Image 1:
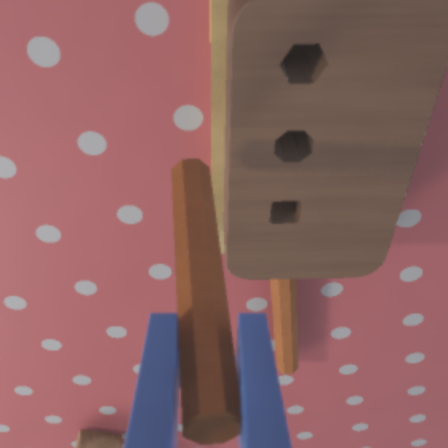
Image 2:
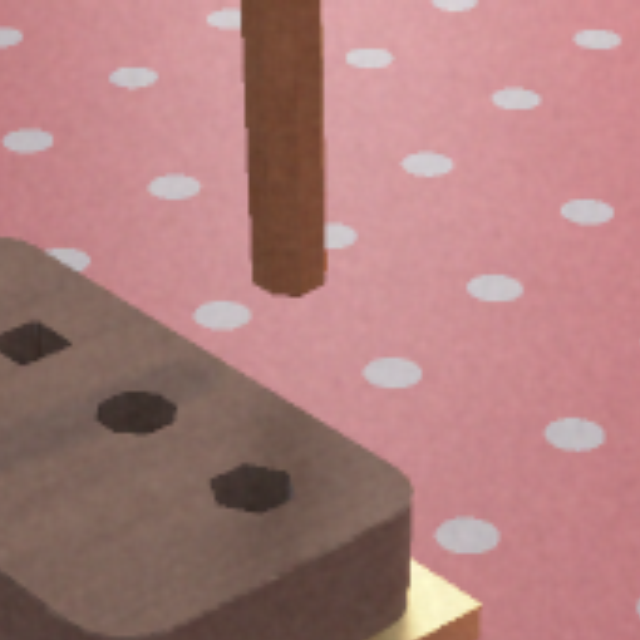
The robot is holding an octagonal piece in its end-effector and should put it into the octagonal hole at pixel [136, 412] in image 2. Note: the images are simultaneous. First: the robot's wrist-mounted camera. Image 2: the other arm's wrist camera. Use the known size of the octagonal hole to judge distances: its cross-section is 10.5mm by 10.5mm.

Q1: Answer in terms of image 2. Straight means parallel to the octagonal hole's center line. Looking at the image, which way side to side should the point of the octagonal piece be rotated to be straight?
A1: Left

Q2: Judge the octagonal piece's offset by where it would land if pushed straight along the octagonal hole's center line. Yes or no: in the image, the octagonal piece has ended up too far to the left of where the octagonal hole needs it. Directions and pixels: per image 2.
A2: No

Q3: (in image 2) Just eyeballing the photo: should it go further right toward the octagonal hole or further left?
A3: It should go further left.

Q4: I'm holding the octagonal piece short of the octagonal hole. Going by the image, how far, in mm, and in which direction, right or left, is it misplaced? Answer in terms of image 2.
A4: 21 mm, right

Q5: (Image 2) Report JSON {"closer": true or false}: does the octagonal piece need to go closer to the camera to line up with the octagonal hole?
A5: {"closer": true}

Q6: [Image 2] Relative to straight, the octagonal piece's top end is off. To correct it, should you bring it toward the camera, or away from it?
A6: away

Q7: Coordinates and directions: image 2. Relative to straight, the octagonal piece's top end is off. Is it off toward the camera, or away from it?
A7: toward
